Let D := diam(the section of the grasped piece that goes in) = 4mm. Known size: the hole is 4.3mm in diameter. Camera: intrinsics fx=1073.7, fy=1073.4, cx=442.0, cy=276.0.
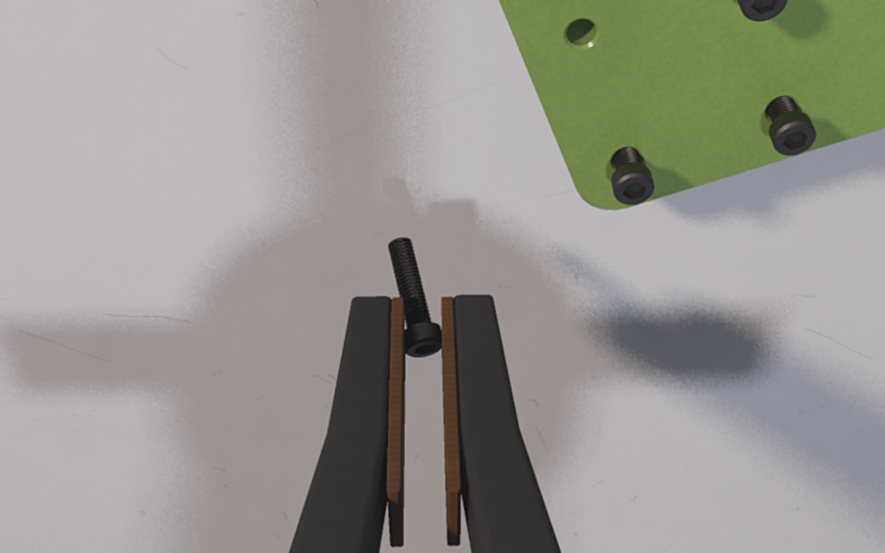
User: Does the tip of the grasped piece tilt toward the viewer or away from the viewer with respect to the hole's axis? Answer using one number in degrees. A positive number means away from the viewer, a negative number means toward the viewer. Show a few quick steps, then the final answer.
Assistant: If it were straight, the grasped piece would be seen about 42° from end-on
It's seen about 60° from end-on
Its back end leans 60 - 42 = 18° away from the viewer, so its tip points toward the viewer
=> -18
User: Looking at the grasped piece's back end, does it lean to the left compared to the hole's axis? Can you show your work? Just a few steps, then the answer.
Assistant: Tip at [399, 243]
10 mm back along its center line: [412, 298]
If it were straight, that would be at [399, 287]
The difference has a component of 11.3 px to the right
At about 6.54 px/mm, that's 11.3 / 6.54 = 1.7 mm
Its back end leans asin(1.7 / 10) = 10° that way, so its tip points to the left
=> no
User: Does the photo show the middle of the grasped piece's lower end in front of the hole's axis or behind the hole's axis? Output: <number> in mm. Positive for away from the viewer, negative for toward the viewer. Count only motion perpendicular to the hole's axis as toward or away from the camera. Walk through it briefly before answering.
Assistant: Tip at [399, 243], hole at [581, 33]
Gap along the axis ≈ 6.9 mm
Pushed straight in, it lands at [400, 215]
Its miss has a component of 163.5 px away from the viewer
Scale that way ≈ 5.38 px/mm
Offset = 163.5 / 5.38 = 30.4 mm
=> +30.4
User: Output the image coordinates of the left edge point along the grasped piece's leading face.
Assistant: [387, 246]
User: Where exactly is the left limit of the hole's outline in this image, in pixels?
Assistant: [566, 35]
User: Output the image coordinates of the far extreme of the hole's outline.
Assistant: [581, 47]
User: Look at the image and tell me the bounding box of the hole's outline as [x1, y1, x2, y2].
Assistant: [566, 20, 596, 47]
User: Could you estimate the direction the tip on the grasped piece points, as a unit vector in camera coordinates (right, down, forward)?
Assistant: [-0.22, -0.86, 0.47]
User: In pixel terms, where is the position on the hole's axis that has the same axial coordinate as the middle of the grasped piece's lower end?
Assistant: [587, 60]
